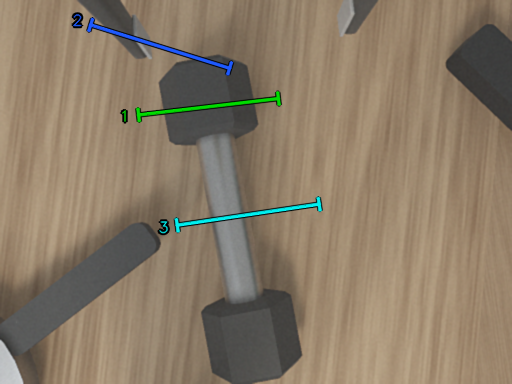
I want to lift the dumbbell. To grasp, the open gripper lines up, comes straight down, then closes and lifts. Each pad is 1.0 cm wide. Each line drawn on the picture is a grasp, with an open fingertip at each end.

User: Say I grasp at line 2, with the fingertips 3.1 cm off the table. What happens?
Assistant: A finger hits the dumbbell on the way in.
